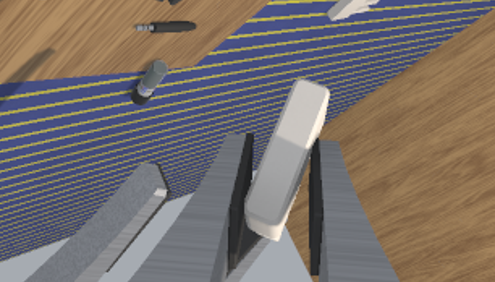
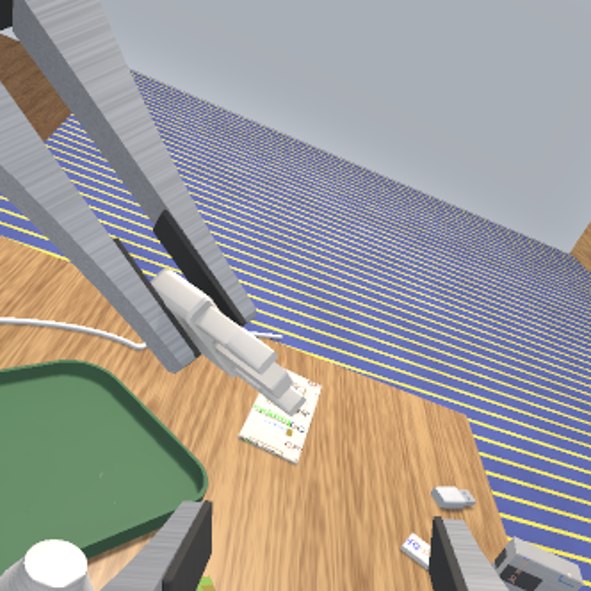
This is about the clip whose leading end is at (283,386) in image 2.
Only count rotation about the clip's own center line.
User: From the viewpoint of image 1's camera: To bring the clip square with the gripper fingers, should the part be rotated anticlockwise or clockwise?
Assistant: anticlockwise
